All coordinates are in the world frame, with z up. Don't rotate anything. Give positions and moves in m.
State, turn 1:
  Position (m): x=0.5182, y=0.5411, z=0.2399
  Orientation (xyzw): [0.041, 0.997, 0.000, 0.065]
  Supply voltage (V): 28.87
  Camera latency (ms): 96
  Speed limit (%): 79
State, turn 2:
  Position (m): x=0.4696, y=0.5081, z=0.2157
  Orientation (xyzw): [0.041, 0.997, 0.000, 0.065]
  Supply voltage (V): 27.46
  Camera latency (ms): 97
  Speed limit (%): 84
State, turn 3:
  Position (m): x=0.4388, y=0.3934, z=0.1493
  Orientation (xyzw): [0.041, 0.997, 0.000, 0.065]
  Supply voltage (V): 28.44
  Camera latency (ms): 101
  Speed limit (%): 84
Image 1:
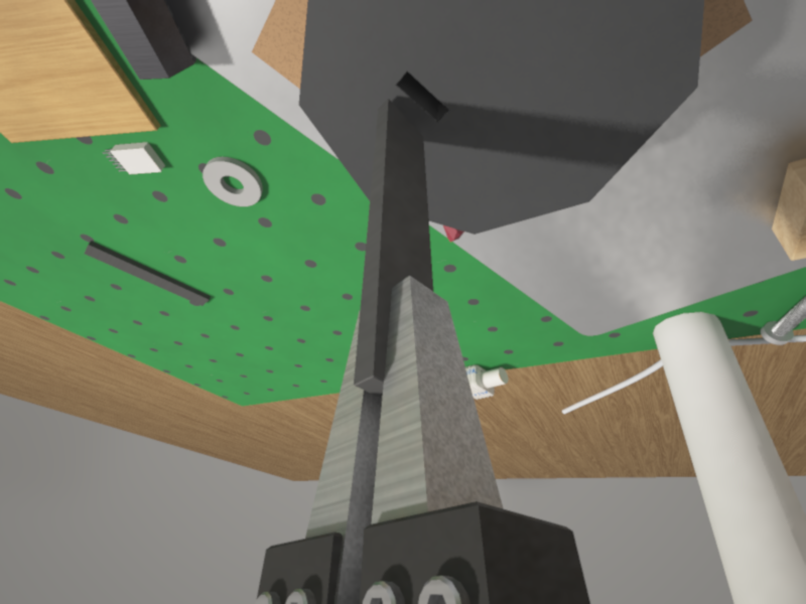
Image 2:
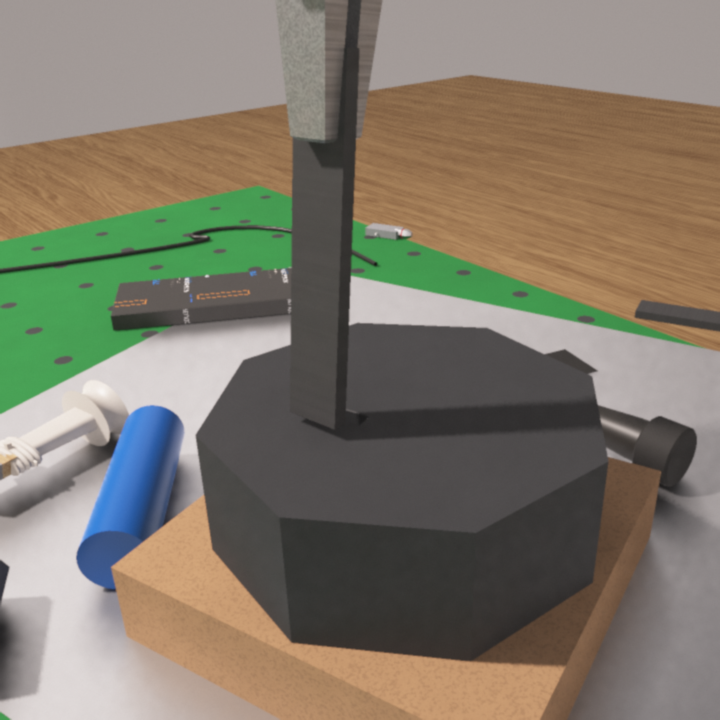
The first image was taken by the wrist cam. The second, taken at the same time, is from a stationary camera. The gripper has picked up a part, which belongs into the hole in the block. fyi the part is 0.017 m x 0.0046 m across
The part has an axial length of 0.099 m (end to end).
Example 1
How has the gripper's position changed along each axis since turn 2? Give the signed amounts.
x=-0.0308, y=-0.1147, z=-0.0664
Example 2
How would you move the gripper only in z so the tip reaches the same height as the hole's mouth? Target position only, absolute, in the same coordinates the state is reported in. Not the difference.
x=0.4388, y=0.3934, z=0.1463
